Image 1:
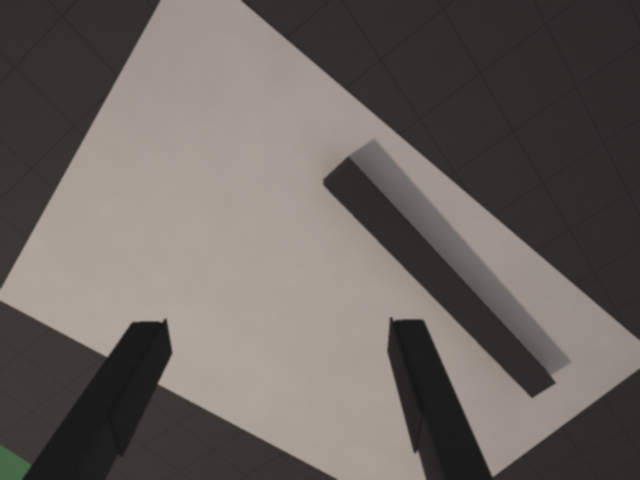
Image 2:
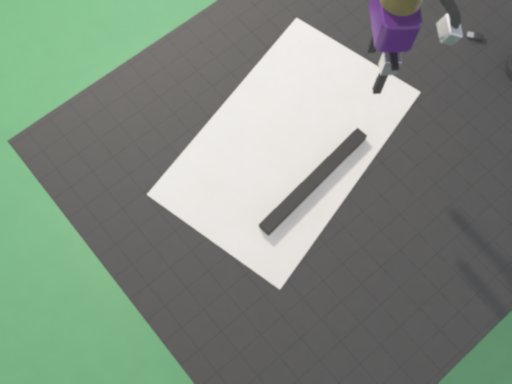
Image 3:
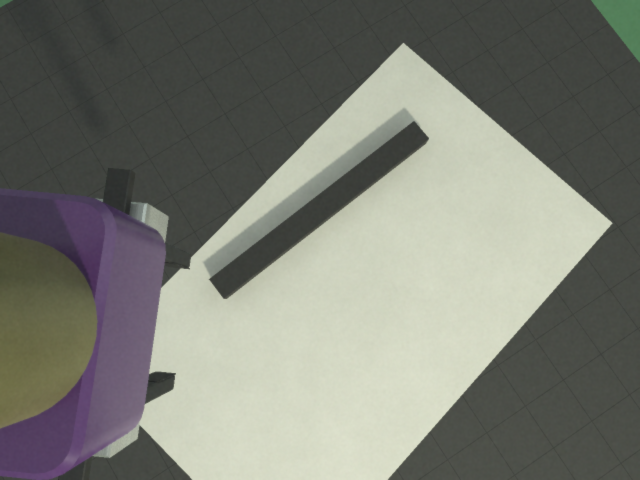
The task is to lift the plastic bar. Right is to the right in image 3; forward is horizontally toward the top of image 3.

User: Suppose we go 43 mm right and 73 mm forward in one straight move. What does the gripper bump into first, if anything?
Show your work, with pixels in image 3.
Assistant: Path of the gripper's tip: (173, 319) to (244, 206)
Height above the table: 174 mm to 174 mm
Nothing is in the way.
Answer: Nothing
